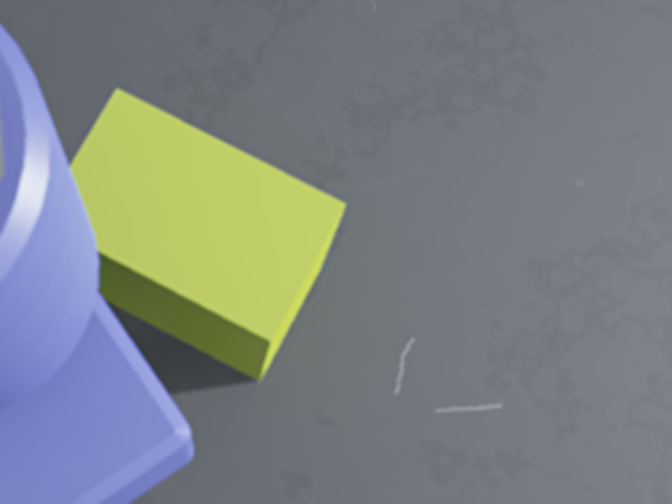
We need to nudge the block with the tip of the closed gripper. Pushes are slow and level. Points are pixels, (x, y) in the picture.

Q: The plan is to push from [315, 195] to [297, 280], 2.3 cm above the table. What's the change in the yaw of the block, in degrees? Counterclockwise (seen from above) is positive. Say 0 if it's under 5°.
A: -27
